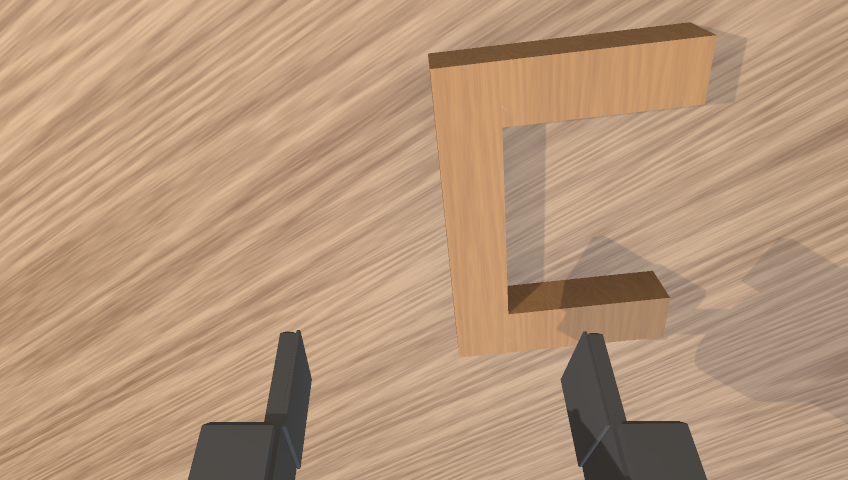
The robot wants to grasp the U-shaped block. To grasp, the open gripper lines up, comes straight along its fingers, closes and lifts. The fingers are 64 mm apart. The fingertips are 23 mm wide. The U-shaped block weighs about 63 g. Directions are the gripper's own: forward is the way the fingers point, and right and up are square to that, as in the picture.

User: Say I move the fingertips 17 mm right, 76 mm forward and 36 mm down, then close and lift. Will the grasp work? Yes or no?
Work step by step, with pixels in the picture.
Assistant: Open fingertips: (387, 229) and (553, 231)
Their height above the table: 12 mm
Way in: clear.
The fingers overlap it by 10 mm from their tips.
Width at the pads: 24 mm
Once gripped, the pads press on it head-on.
Weight: about 63 g
Center of mass: (532, 215)
The pads can hold that.
Answer: Yes

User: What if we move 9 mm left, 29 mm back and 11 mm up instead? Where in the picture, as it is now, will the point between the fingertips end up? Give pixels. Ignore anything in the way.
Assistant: (401, 461)

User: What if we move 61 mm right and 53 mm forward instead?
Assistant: (628, 206)
